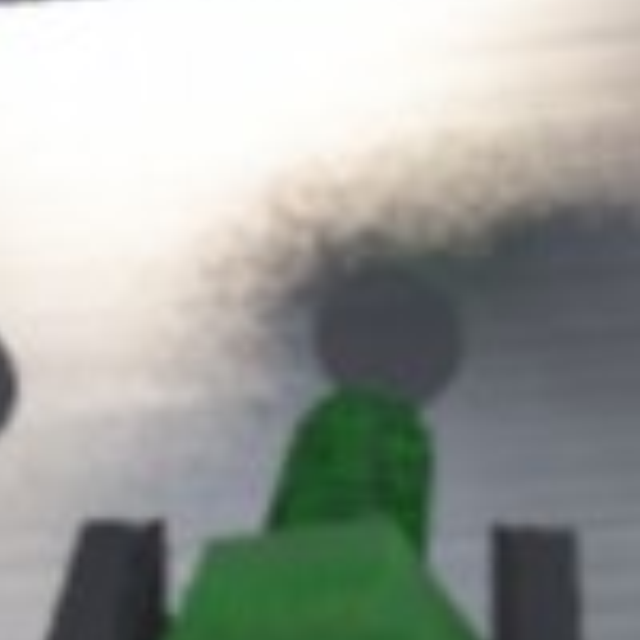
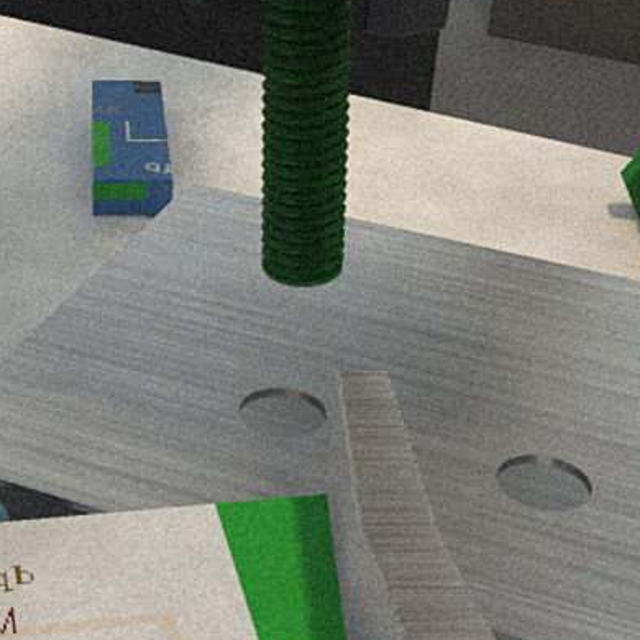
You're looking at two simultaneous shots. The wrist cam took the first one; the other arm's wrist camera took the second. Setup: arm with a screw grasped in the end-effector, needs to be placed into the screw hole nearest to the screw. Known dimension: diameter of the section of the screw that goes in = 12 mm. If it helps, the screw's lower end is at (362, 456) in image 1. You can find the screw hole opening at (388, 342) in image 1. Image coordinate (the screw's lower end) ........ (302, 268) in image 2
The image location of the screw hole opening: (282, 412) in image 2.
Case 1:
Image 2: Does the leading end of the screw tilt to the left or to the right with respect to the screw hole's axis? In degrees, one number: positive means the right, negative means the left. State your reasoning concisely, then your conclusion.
Leading end at (302, 268)
30 mm back along its center line: (306, 69)
If it were straight, that would be at (319, 68)
The difference has a component of 12.9 px to the left
At about 7.56 px/mm, that's 12.9 / 7.56 = 1.7 mm
Its tail end leans asin(1.7 / 30) = 3° that way, so its leading end points to the right
Final answer: 3

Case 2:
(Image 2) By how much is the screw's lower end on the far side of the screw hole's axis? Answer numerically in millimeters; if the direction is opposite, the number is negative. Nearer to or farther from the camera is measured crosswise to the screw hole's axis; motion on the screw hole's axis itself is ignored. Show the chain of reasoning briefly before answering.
Image 2: leading end at (302, 268), screw hole at (282, 412)
Image 1: leading end at (362, 456), screw hole at (388, 342)
Let g be the gap along the axis, d the offset away from image 2's camera, and s the offset to the right in image 2
s ≈ 1.2 mm
In image 2 it looks 20.9 mm out along the axis: 0.83 g + 0.56 d = 20.9
In image 1 it looks 0.8 mm across the axis (right is positive): 0.67 d - 0.74 s = 0.8
Solving: g = 23.5 mm, d = 2.5 mm
Final answer: 2.5

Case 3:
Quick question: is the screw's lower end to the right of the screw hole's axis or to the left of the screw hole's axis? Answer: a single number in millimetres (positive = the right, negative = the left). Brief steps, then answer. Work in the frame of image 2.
Leading end at (302, 268), screw hole at (282, 412)
Gap along the axis ≈ 23.5 mm
Pushed straight in, it lands at (290, 403)
Its miss has a component of 7.6 px to the right
Scale that way ≈ 6.56 px/mm
Offset = 7.6 / 6.56 = 1.2 mm
Final answer: 1.2

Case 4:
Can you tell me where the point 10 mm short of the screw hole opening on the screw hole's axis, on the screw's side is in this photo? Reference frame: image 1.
(378, 374)

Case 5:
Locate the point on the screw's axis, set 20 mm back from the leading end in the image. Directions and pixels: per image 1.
(346, 535)

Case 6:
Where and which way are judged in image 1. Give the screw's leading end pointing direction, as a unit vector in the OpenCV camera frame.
[0.02, -0.14, 0.99]

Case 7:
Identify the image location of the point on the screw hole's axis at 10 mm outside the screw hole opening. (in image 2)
(287, 356)

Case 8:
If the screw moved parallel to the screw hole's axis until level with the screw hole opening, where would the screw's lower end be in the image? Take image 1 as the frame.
(388, 373)
